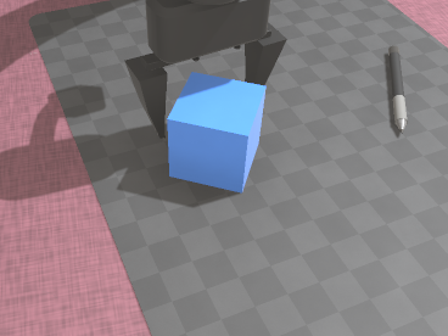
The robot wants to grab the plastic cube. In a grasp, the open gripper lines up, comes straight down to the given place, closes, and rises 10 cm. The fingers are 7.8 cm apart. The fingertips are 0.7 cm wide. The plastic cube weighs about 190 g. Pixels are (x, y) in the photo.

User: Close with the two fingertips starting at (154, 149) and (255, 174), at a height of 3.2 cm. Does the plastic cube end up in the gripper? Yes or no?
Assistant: No
